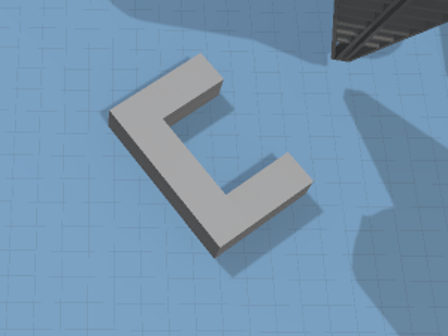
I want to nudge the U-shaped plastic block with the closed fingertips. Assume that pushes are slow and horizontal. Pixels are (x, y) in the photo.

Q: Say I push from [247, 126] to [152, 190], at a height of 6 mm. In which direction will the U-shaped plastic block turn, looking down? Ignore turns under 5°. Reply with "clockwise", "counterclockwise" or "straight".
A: straight
